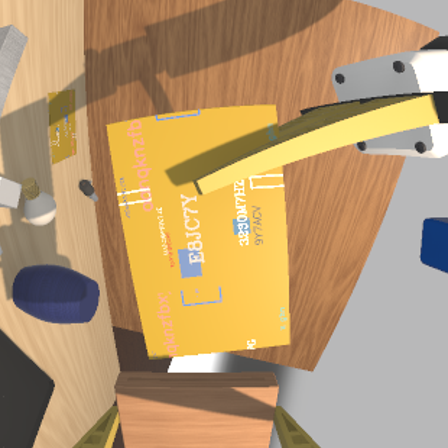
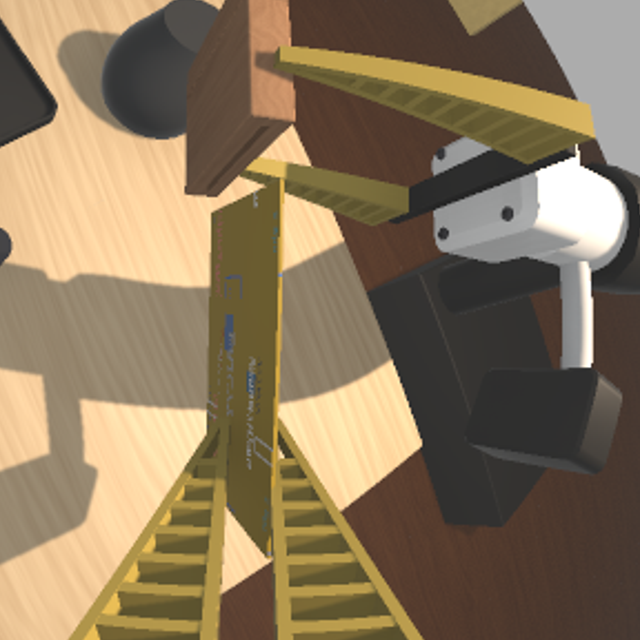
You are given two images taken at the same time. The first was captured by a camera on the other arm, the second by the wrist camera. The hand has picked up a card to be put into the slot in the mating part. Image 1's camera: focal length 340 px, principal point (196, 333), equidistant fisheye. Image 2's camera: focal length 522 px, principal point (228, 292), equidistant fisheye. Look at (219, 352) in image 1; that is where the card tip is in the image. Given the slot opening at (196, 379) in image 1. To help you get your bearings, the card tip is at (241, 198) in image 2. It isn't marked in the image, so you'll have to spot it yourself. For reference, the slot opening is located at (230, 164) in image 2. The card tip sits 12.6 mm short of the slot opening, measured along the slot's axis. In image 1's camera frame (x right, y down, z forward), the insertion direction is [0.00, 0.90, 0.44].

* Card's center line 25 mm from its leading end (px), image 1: (212, 289)
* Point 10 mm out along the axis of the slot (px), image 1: (196, 357)
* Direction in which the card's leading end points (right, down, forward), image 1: [0.12, 0.89, 0.44]
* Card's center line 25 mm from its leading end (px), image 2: (238, 294)
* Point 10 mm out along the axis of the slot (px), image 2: (230, 198)
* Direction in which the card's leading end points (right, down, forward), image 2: [0.02, -1.00, -0.01]
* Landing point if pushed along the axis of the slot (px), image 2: (240, 153)
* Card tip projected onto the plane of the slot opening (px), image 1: (218, 379)
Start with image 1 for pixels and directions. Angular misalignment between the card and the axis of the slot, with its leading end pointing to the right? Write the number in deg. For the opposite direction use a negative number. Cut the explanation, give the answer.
7
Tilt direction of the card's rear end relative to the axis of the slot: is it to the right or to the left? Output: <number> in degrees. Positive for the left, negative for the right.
7
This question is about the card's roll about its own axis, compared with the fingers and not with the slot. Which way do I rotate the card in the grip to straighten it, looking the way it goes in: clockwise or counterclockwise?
counterclockwise
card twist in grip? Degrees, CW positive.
+20°
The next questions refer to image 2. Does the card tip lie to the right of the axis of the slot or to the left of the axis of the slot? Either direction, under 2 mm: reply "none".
Right
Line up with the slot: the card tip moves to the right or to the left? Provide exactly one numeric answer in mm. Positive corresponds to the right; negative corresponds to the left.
-3
